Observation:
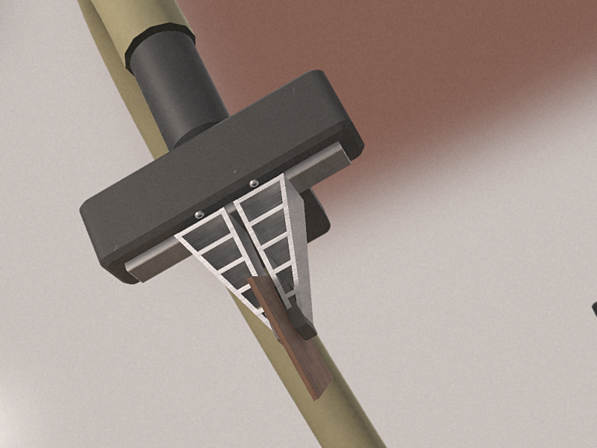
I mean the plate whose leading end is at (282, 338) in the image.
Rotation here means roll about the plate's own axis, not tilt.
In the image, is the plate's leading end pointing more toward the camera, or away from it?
toward
